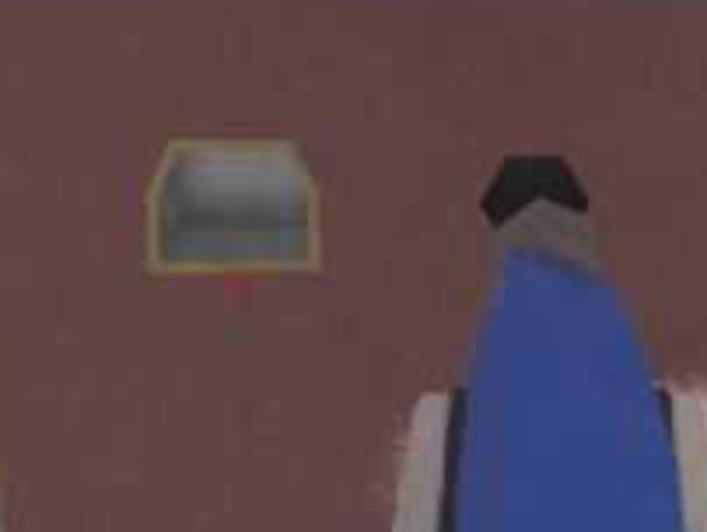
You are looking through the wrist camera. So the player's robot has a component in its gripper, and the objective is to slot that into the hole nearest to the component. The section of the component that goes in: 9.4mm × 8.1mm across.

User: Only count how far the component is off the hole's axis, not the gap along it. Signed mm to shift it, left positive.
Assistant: 1.1 mm
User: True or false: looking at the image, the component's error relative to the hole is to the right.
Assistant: True
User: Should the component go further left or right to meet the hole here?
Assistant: left
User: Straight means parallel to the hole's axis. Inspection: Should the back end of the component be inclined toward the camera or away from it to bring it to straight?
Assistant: The back end should be inclined 2° toward the camera.
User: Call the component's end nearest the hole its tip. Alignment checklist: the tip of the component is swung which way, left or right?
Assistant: left
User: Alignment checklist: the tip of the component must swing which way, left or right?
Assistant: right
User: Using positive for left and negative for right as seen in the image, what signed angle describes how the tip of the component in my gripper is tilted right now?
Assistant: 2°
